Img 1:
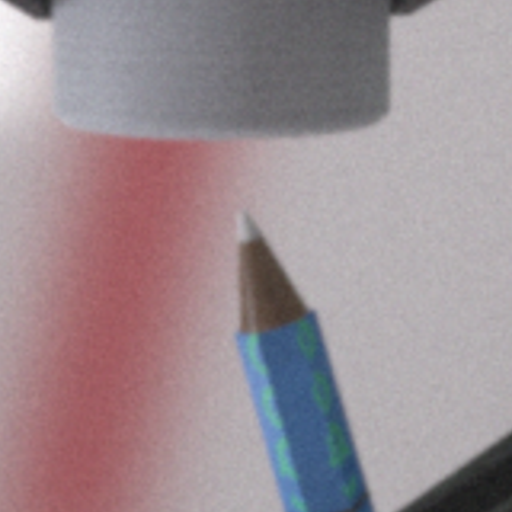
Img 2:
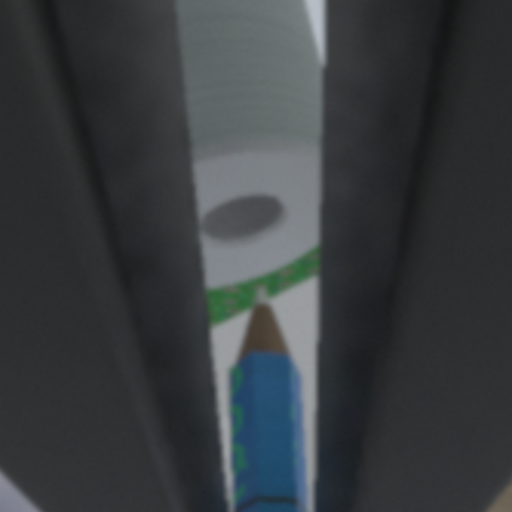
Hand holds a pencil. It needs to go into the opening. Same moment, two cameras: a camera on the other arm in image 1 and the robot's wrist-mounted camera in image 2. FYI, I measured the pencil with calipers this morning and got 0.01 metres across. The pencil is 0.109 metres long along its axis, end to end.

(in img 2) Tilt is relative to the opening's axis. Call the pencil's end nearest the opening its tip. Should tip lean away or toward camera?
toward
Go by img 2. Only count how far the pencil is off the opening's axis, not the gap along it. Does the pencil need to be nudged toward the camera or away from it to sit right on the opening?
Away from it
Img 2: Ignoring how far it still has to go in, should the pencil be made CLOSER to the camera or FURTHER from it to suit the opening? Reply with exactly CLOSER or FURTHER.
FURTHER
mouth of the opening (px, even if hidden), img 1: (220, 113)
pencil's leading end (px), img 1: (242, 211)
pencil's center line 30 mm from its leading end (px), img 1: (316, 465)
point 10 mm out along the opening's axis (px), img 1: (221, 198)
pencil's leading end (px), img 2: (261, 290)
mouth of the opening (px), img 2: (242, 222)
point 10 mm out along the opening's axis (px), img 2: (258, 287)
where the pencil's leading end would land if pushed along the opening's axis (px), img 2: (242, 212)
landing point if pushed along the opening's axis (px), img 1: (242, 112)
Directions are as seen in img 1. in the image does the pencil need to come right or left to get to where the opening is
left
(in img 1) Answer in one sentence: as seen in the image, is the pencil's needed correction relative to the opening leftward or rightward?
Its needed correction is leftward.
